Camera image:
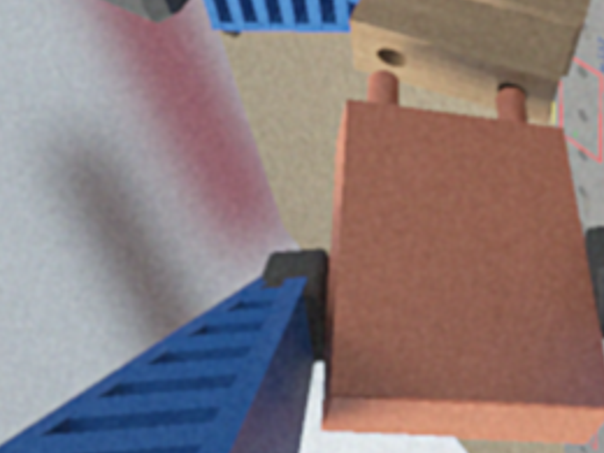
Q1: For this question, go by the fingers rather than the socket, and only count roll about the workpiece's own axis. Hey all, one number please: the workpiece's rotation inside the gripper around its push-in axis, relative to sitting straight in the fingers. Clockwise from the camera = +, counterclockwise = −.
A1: 17°

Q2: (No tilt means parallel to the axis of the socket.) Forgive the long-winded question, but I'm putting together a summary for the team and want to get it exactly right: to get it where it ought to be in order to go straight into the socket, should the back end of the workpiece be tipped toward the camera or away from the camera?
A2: Away

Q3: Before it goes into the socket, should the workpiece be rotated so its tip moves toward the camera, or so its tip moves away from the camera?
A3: It should be rotated so its tip moves toward the camera.

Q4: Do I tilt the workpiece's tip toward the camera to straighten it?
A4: Yes.

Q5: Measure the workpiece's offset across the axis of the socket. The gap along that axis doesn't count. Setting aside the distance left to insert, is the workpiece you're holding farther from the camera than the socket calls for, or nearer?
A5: Nearer

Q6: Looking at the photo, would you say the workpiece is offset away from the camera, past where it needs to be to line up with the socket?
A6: No

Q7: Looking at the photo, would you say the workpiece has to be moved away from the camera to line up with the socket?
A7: Yes

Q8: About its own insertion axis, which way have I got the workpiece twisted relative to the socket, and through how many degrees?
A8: Clockwise, through 9 degrees.

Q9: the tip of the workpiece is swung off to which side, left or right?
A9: left
